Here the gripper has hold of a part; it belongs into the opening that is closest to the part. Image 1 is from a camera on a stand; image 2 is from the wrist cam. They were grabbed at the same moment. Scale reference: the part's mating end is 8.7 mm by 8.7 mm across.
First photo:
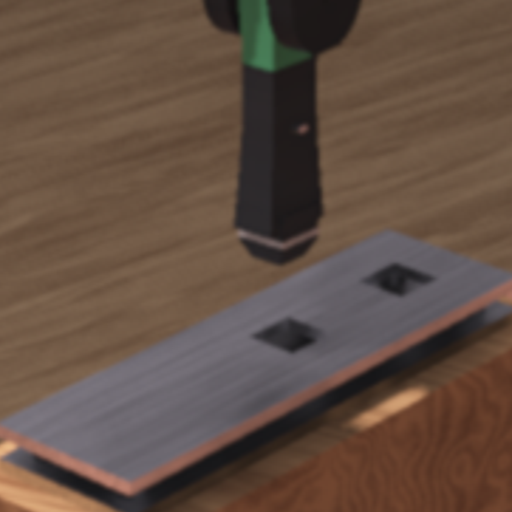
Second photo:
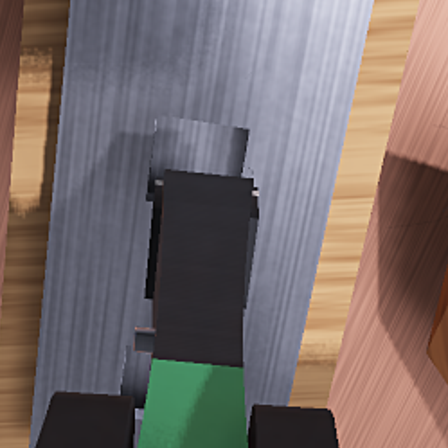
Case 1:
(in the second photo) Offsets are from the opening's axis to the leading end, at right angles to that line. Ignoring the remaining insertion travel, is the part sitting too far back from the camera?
No.
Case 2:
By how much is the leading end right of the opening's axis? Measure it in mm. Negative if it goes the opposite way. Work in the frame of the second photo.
+1
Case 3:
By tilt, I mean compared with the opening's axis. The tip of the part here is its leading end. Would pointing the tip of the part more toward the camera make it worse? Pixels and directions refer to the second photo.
Yes
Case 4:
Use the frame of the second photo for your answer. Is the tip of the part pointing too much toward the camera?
Yes
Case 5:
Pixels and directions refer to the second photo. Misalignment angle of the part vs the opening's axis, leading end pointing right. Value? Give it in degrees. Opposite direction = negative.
-1
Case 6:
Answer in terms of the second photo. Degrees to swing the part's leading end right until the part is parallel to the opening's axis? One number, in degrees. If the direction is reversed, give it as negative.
+1
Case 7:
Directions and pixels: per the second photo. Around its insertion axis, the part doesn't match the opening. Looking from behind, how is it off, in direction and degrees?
Counter-clockwise by 2°
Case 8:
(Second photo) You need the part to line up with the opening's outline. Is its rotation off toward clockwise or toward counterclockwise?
It's off toward counterclockwise.
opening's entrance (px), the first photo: [290, 335]
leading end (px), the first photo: [278, 256]
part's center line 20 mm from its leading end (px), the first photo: [279, 133]
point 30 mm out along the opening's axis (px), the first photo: [288, 156]
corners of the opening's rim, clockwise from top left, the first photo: [248, 336], [287, 316], [331, 333], [292, 353]
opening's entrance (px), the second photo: [196, 165]
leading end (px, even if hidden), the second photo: [203, 211]
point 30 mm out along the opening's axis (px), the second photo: [177, 309]
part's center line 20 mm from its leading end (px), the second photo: [196, 332]
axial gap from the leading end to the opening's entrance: 13 mm
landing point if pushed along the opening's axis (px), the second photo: [209, 155]
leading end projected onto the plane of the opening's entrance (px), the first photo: [279, 335]
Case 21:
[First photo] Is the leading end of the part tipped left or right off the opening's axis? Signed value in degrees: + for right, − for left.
-1
